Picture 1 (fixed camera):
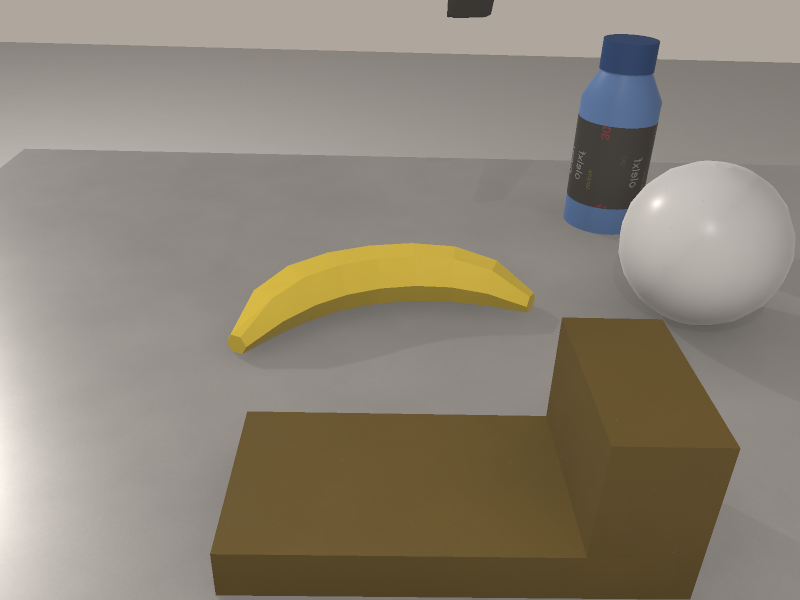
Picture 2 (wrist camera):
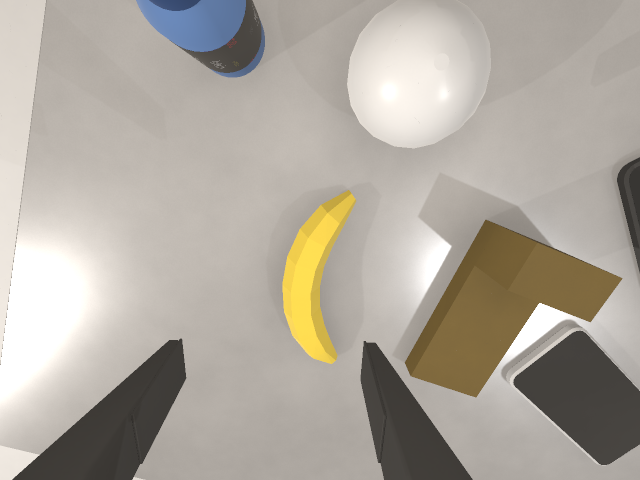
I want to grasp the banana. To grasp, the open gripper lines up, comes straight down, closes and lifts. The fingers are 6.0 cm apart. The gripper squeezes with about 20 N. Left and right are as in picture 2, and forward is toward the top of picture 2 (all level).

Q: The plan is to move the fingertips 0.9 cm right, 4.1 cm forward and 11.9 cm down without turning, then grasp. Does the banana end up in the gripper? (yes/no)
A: no

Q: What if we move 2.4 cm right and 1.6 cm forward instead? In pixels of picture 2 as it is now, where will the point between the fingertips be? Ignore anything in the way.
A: (344, 317)

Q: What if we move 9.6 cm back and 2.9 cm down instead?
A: (288, 479)
